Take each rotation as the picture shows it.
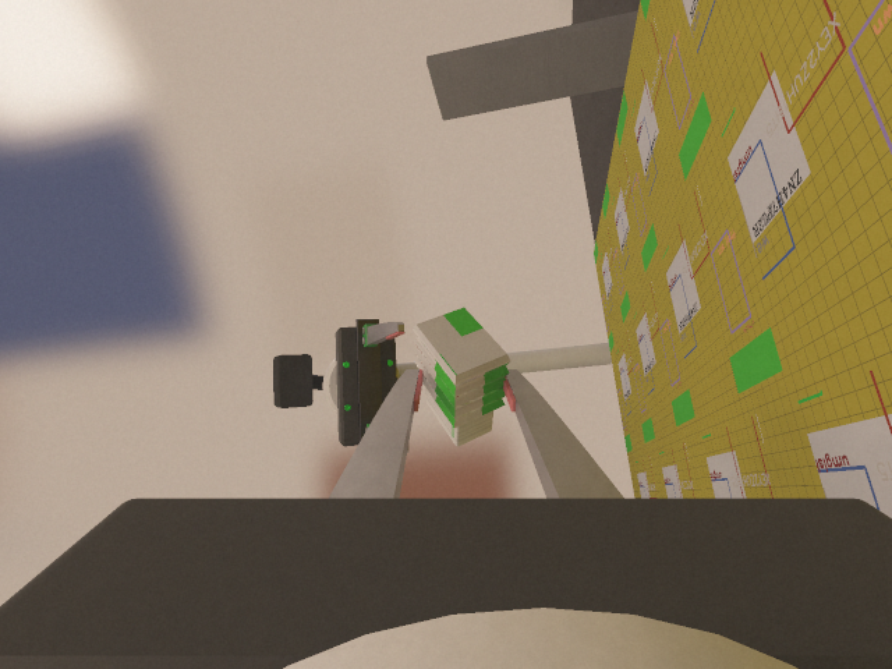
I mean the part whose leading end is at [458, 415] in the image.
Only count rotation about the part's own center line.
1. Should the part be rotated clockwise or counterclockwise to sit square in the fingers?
clockwise
